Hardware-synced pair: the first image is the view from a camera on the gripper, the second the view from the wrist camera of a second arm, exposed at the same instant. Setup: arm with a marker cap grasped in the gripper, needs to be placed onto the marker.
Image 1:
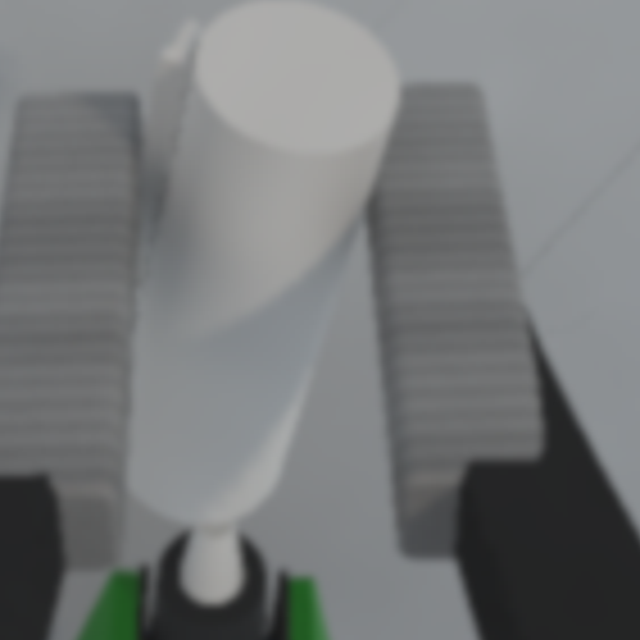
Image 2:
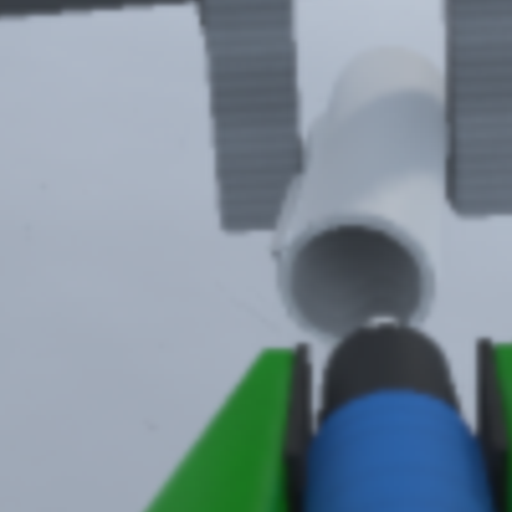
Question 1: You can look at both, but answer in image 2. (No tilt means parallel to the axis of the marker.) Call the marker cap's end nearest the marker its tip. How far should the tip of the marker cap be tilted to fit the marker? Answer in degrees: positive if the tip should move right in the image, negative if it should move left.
+7°

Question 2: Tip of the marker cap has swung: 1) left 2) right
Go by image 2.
1

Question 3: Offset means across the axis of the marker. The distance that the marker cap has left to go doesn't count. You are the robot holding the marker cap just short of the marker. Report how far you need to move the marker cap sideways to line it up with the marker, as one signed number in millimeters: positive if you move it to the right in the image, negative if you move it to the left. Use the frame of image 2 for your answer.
+2.2 mm

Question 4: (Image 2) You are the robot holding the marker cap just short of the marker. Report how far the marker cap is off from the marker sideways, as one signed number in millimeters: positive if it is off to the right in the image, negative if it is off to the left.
-2.2 mm

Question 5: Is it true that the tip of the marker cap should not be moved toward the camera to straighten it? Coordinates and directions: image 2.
No

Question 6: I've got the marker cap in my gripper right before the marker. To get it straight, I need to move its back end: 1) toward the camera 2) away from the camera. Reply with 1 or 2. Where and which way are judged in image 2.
2
